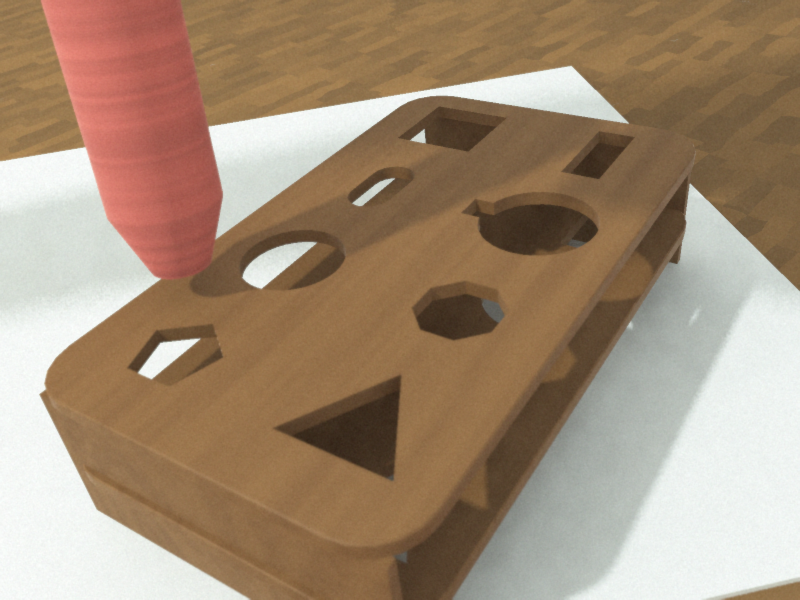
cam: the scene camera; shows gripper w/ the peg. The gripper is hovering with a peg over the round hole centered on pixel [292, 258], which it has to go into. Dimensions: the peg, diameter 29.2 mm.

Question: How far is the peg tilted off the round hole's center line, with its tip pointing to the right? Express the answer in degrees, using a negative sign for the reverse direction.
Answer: -2.0
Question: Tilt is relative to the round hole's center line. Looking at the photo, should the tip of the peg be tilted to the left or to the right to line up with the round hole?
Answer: To the right.
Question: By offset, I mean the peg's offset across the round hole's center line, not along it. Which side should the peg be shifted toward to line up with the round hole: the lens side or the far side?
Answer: the far side
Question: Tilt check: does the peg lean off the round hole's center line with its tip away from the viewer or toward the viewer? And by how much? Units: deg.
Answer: Toward, 6.3 degrees
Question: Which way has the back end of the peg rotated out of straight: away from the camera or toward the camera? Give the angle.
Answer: Away from the camera, 6.3°
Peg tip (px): (181, 264)
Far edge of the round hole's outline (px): (283, 232)
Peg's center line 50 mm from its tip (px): (132, 75)
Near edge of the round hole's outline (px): (303, 287)
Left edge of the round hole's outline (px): (239, 271)
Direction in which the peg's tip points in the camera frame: [0.10, 0.86, 0.50]
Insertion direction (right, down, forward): [0.10, 0.80, 0.60]
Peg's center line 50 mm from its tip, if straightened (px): (124, 83)
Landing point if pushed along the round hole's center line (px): (190, 291)
